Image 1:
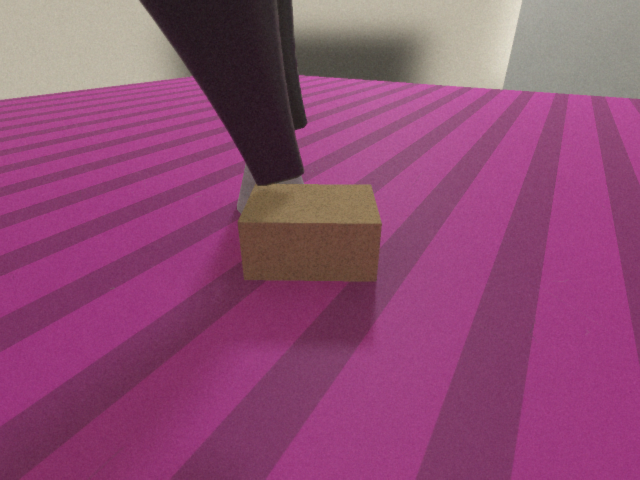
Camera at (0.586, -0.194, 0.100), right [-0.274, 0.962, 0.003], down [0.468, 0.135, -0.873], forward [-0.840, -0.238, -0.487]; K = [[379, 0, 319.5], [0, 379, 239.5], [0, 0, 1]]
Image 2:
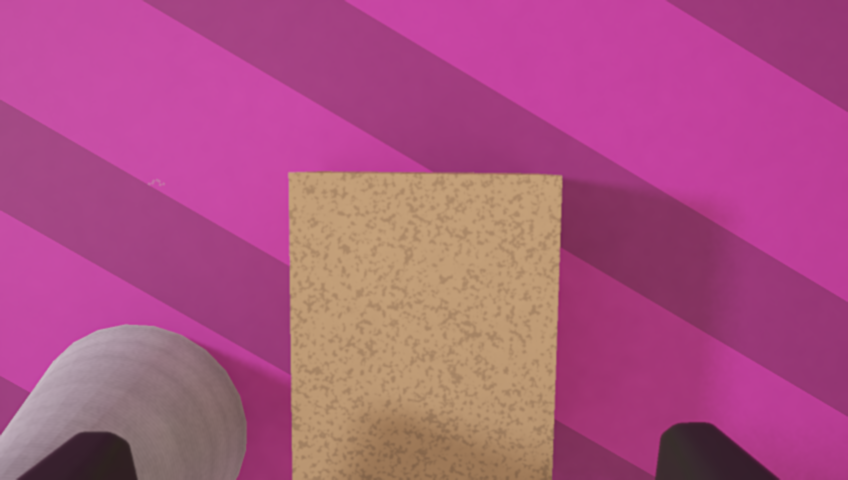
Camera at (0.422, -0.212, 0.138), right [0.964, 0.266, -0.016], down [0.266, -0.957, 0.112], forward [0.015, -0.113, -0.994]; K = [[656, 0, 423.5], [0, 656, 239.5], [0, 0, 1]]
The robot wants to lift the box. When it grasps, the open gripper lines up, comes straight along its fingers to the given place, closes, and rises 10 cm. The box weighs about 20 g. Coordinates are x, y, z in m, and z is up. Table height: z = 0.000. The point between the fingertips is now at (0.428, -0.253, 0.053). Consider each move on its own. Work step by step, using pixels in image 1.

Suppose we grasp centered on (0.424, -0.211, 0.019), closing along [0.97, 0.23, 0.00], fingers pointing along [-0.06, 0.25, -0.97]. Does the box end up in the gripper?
Open fingertips: (385, 265) and (371, 195)
Their height above the table: 0.019 m
Way in: clear.
The fingers overlap it by 0.013 m from their tips.
Width at the pads: 0.044 m
Once gripped, the pads press on it head-on.
Weight: about 20 g
Center of mass: (311, 229)
The pads can hold that.
Answer: Yes.

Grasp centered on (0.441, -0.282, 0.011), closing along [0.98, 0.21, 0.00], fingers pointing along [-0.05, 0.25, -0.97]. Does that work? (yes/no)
Open fingertips: (203, 277) and (245, 206)
Their height above the table: 0.011 m
Way in: clear.
Between the pads: nothing. They close 0.001 m to the side of it.
Answer: no
